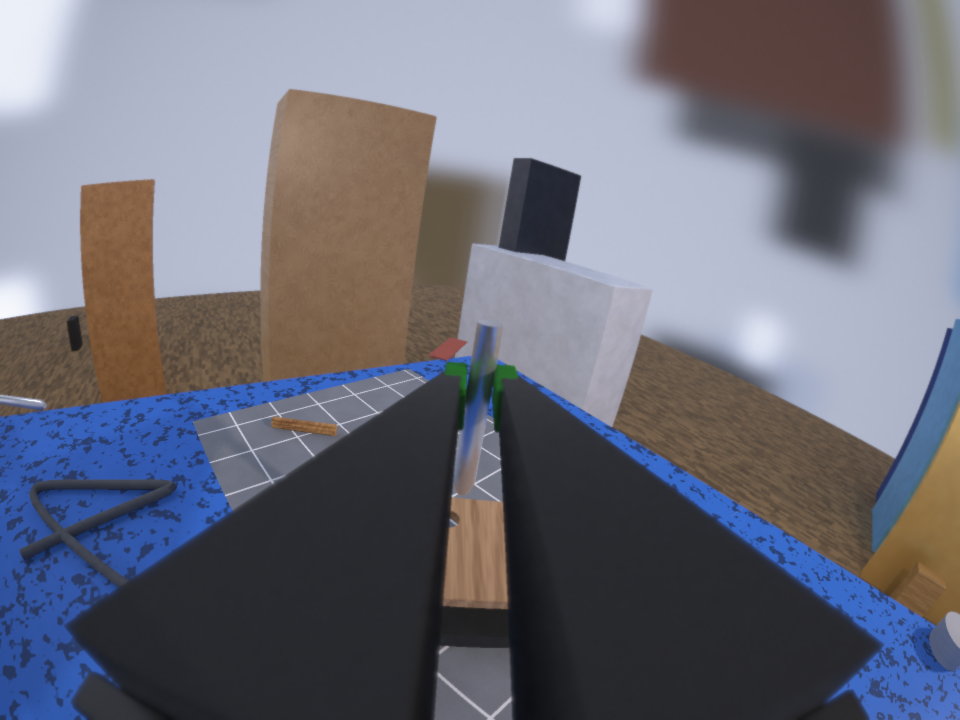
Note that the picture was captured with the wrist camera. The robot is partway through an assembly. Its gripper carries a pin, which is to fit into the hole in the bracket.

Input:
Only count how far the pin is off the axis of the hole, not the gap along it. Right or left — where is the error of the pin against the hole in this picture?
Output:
Right
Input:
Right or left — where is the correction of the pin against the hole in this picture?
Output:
Left
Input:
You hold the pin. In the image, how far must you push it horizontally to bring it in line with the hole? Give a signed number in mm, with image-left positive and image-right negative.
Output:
+4 mm
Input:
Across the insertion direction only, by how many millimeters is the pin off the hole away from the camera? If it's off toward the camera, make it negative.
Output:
-3 mm
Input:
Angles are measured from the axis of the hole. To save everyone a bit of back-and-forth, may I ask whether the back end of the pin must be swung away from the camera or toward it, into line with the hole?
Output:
Toward
